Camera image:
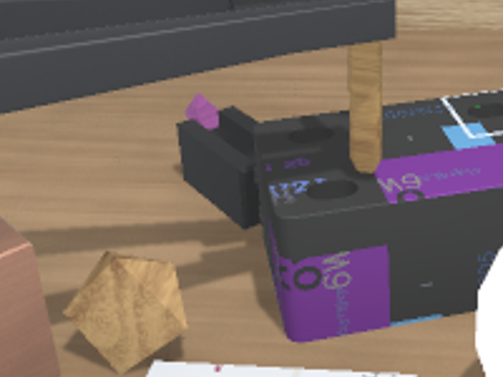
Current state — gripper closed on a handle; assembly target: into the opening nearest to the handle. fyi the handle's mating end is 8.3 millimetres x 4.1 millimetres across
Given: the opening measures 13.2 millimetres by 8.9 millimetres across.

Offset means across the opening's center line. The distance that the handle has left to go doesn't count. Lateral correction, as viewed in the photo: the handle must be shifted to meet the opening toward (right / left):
Left
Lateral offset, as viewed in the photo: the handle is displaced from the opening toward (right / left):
Right
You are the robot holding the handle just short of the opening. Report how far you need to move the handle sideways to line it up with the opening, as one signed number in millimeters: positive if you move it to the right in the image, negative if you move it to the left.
-8.8 mm
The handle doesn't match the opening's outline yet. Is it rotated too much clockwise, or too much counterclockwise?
It's rotated too much clockwise.
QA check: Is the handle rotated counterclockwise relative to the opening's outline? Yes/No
No
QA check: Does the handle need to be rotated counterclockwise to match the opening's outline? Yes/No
Yes
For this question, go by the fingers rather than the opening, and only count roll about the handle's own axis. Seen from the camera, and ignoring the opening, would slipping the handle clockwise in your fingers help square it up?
No
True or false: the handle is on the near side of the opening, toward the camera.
False
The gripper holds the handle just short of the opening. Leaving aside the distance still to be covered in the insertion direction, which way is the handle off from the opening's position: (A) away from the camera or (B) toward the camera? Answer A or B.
A
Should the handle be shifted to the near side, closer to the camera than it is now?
Yes
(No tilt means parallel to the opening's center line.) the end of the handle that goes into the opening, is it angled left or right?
left
